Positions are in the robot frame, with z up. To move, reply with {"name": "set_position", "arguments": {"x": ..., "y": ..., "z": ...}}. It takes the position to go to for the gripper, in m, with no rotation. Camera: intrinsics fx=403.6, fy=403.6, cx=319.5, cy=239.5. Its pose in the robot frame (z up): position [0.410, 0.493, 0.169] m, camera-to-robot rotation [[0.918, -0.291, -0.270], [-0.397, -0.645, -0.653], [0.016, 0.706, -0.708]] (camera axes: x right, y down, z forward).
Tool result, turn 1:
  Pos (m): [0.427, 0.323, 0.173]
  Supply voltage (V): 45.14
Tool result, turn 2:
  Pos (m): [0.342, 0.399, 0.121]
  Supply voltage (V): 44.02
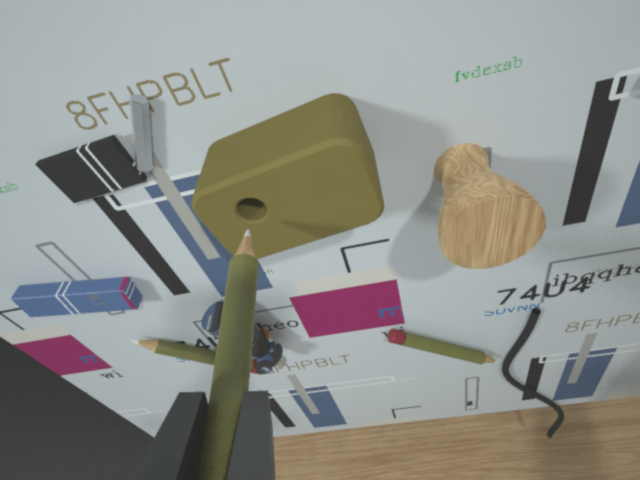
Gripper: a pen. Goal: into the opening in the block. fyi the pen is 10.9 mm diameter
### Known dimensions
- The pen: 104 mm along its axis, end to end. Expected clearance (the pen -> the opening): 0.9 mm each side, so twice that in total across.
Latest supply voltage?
44.02 V
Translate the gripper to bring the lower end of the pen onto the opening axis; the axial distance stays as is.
{"name": "set_position", "arguments": {"x": 0.343, "y": 0.400, "z": 0.121}}
